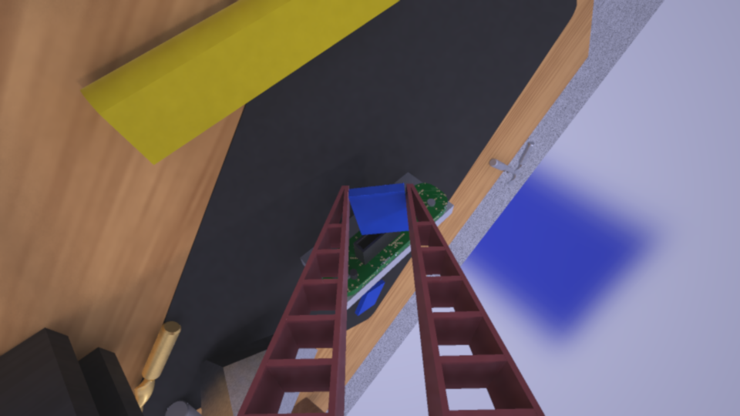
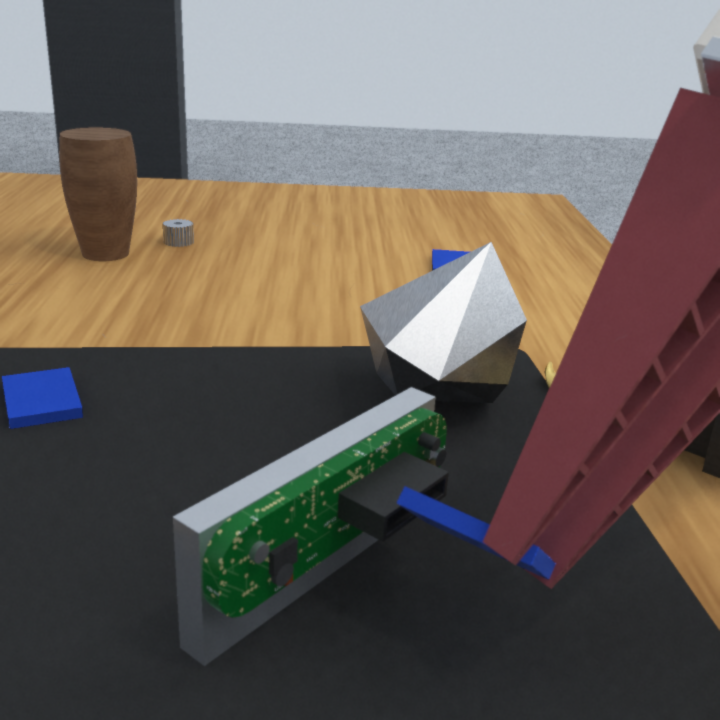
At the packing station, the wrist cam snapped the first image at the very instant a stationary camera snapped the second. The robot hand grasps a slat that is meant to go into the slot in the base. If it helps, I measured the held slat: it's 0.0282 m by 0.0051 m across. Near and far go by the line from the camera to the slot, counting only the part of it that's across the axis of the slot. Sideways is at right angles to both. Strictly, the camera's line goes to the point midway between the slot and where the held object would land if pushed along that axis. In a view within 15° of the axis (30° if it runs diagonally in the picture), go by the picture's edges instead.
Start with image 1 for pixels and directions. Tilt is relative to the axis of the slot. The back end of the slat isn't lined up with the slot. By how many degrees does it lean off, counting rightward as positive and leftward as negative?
-6.2°
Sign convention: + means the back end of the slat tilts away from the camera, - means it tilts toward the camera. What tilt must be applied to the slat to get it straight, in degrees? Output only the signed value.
+1.8
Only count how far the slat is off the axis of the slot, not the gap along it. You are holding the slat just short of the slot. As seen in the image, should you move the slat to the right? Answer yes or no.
No
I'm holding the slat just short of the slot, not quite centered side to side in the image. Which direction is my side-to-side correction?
Leftward.
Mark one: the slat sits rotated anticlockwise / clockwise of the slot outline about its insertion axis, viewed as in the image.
clockwise
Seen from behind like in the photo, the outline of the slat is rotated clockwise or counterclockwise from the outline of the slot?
clockwise
